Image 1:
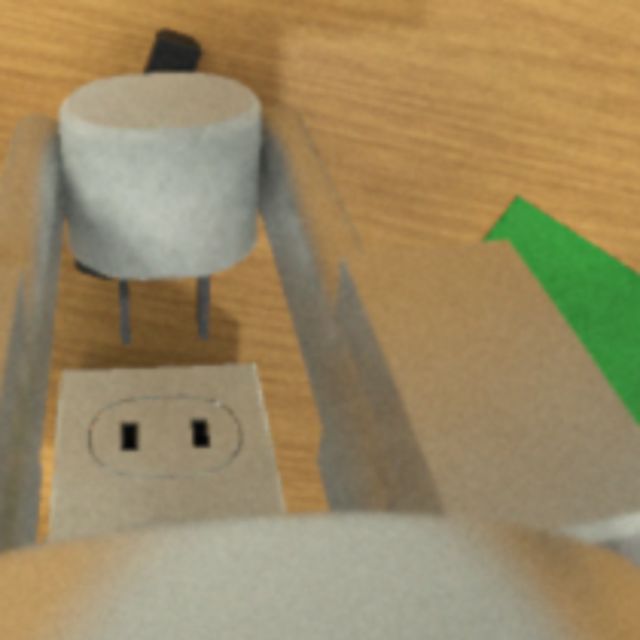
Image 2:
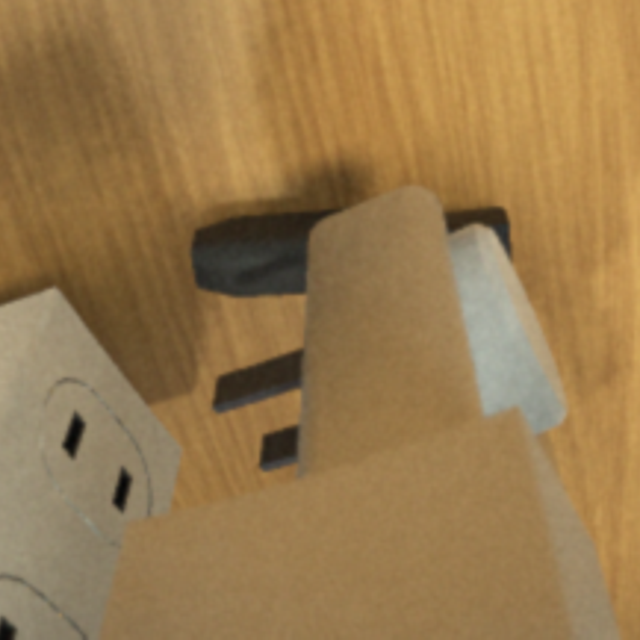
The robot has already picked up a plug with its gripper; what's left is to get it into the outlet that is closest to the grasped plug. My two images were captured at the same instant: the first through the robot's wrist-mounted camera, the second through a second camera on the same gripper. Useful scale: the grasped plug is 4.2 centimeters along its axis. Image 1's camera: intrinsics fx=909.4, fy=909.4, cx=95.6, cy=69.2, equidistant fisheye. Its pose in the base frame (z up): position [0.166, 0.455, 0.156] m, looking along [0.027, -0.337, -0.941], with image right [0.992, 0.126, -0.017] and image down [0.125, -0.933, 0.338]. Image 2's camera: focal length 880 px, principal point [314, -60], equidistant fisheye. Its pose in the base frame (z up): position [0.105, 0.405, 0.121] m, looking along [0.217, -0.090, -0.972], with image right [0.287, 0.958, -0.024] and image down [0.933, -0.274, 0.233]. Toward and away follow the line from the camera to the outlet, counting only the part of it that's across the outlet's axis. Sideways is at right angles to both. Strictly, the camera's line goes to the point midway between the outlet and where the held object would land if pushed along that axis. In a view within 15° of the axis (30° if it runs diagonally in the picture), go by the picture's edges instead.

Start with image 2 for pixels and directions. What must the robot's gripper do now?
It's lined up and straight, so slide it straight in.
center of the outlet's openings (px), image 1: [164, 434]
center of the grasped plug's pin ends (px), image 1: [164, 332]
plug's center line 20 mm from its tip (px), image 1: [162, 228]
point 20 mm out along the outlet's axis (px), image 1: [164, 348]
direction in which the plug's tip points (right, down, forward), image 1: [0.05, 0.94, 0.34]
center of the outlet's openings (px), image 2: [98, 463]
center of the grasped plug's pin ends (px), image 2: [238, 425]
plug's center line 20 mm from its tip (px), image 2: [373, 381]
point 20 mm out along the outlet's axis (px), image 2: [217, 431]
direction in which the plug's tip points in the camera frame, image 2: [-0.89, 0.43, 0.13]
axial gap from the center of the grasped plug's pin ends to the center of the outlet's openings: 23.4 mm
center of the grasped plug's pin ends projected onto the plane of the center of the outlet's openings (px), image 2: [98, 463]
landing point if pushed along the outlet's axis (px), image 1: [164, 435]
